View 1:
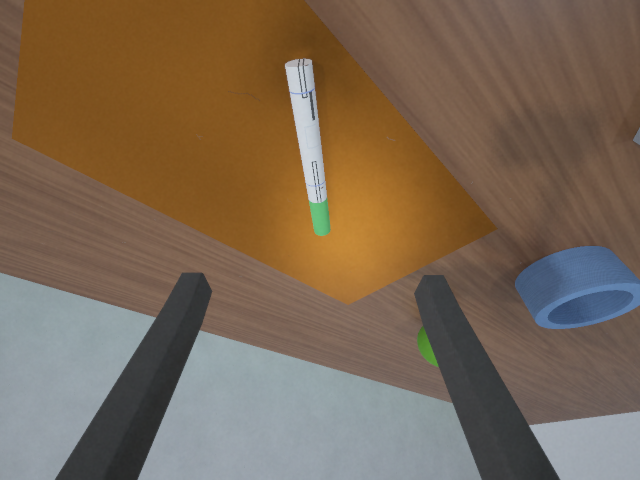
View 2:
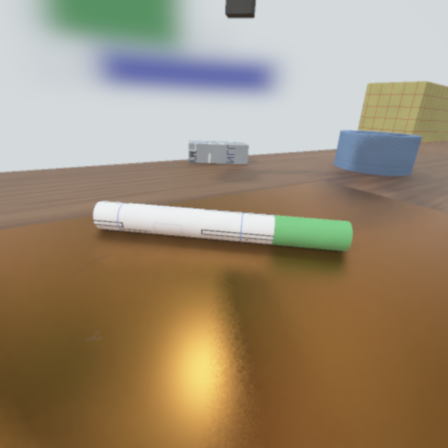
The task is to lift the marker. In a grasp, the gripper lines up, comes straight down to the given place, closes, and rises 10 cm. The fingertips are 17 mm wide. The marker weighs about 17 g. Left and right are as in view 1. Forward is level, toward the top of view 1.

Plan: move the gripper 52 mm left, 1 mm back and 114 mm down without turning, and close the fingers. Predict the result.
A finger hits the marker on the way in.
